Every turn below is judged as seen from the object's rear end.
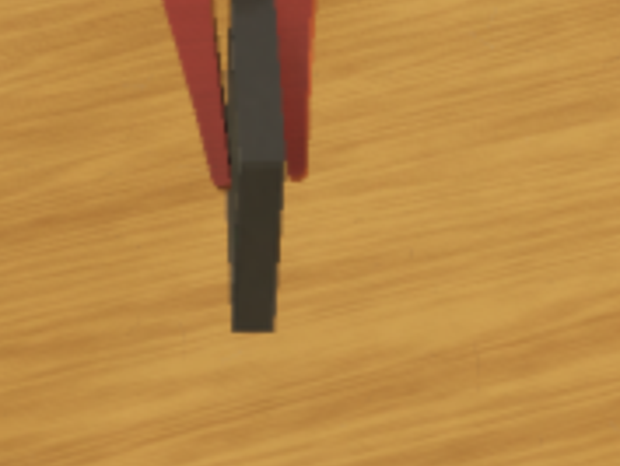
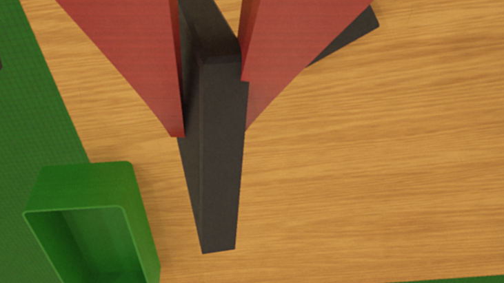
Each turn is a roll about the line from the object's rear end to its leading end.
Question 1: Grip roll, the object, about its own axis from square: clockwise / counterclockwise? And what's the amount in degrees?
counterclockwise, 10.1°
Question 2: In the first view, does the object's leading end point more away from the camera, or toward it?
toward
